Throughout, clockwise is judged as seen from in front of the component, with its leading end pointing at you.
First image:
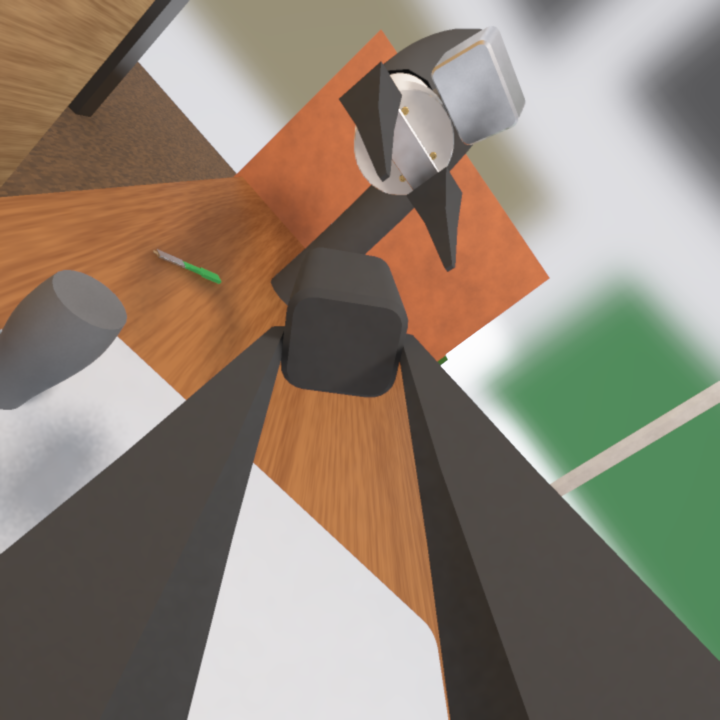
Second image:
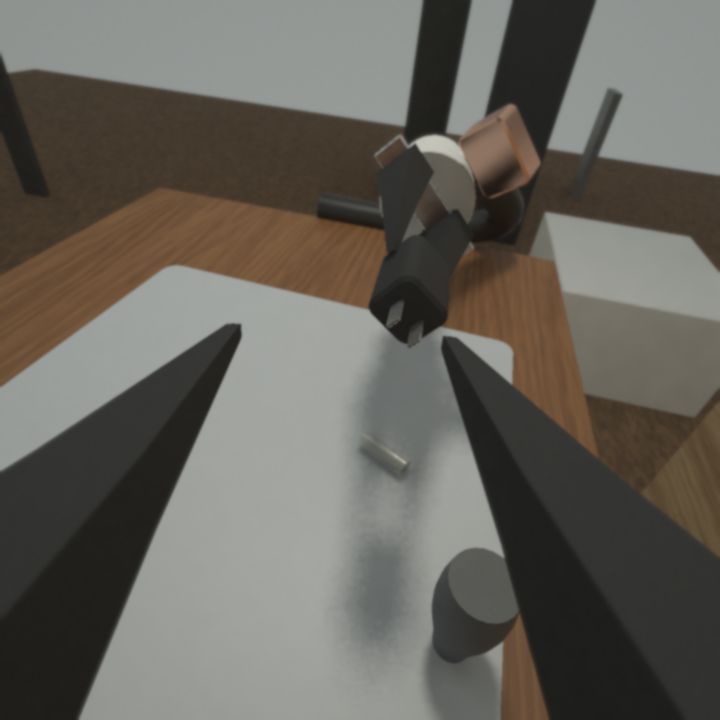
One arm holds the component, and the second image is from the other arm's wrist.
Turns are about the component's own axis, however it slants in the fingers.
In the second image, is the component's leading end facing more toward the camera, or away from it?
toward
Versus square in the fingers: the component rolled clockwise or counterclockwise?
counterclockwise
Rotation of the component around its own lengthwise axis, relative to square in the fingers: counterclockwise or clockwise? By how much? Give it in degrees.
counterclockwise, 6 deg
